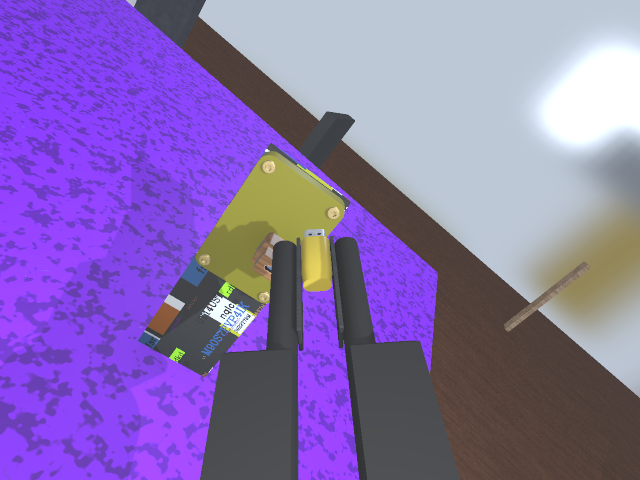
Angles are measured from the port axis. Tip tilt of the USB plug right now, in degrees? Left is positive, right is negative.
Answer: +10°
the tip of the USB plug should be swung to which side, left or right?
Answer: right
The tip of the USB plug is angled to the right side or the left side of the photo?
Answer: It is angled to the left side.
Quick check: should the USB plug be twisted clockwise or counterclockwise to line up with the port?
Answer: clockwise
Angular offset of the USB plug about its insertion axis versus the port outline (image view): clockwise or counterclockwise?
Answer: counterclockwise
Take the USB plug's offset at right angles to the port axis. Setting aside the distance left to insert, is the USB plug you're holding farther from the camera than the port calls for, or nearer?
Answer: Nearer
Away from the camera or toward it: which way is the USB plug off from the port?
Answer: toward
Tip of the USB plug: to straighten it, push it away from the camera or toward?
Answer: Away
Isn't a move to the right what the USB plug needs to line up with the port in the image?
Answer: No
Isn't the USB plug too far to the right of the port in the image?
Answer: Yes
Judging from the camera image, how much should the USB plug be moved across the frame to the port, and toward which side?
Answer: 12.9 mm toward the left
